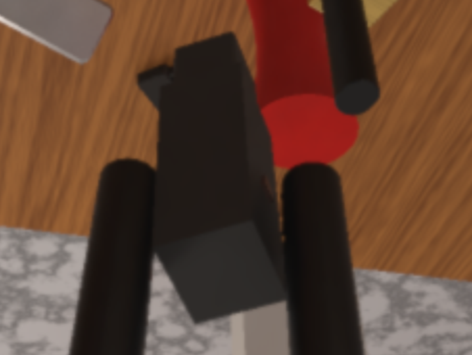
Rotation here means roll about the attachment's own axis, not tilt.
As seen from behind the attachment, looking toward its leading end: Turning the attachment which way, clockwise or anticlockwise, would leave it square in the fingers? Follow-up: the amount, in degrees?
Clockwise, 20 degrees
